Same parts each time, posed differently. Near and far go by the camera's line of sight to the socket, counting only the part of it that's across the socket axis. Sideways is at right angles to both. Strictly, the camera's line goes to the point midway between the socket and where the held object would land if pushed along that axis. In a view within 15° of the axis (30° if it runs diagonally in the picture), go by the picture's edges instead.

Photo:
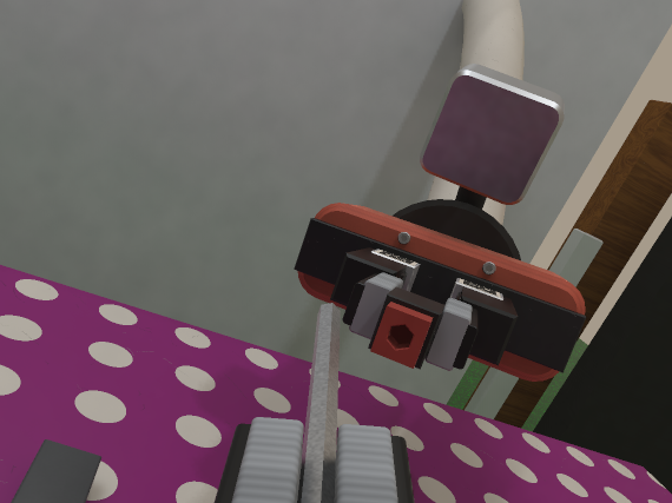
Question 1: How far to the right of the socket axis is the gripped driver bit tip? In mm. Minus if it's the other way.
-15.3

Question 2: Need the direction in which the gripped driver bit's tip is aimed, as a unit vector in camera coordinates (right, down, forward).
[0.06, -0.34, 0.94]

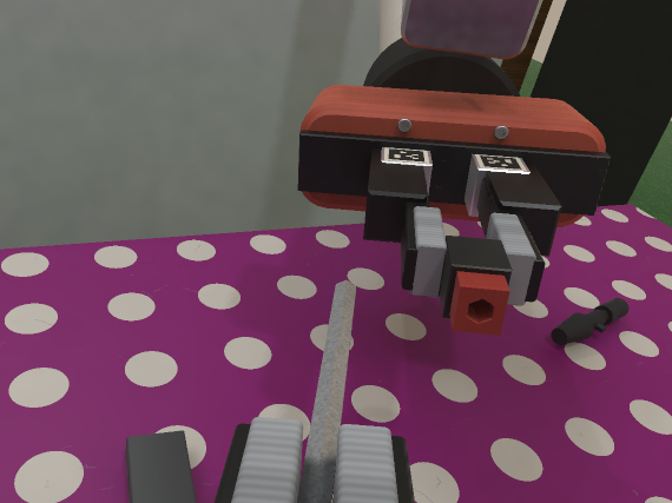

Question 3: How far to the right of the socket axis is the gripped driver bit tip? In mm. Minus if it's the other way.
-29.1

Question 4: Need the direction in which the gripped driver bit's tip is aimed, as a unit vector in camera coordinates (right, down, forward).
[0.12, -0.45, 0.89]

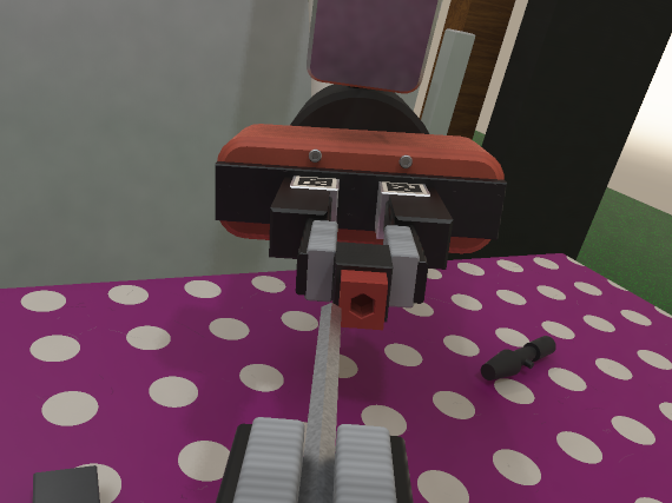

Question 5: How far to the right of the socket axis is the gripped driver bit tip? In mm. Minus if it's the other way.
-7.1

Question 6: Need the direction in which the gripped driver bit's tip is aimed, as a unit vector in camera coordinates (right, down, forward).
[0.07, -0.34, 0.94]

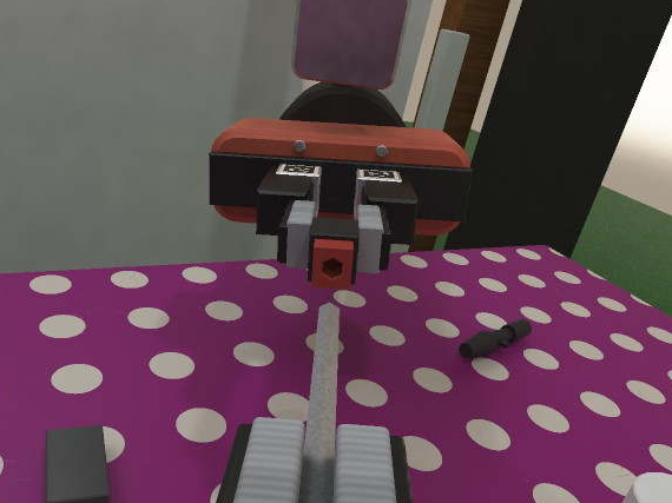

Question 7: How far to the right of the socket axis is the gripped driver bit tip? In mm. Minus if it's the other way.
0.0

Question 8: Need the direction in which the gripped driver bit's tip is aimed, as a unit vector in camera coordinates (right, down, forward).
[0.06, -0.34, 0.94]

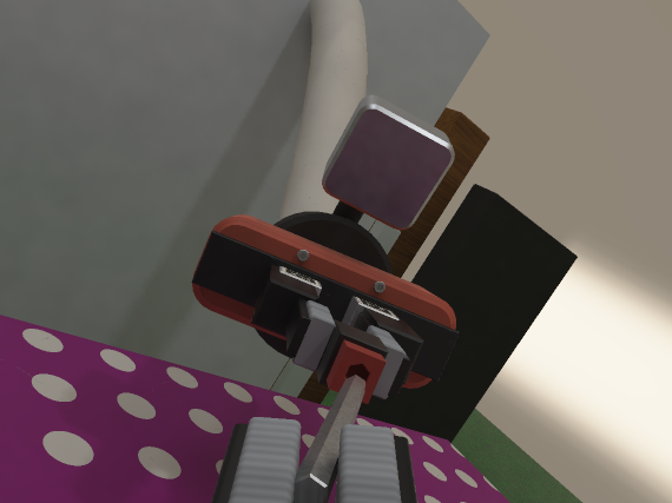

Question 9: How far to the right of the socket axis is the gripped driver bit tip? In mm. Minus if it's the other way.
-1.4

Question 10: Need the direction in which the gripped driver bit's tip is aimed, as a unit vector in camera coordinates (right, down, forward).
[0.17, -0.01, 0.99]
